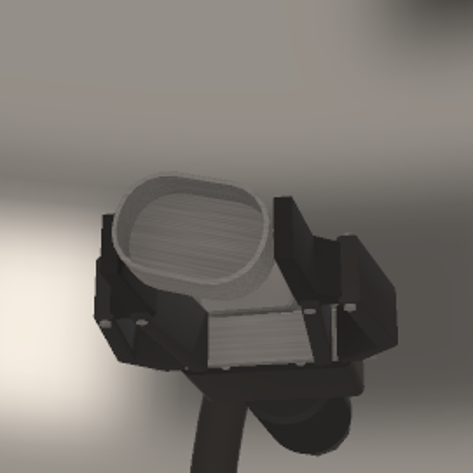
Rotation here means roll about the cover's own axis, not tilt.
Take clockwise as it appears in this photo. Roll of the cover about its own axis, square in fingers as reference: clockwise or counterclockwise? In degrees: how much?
Clockwise, 16 deg
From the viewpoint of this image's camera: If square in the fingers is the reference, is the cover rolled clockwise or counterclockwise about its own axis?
Clockwise
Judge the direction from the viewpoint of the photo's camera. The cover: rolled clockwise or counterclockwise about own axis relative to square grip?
Clockwise
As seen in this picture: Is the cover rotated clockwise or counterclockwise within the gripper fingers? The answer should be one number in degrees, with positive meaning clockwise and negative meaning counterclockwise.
16
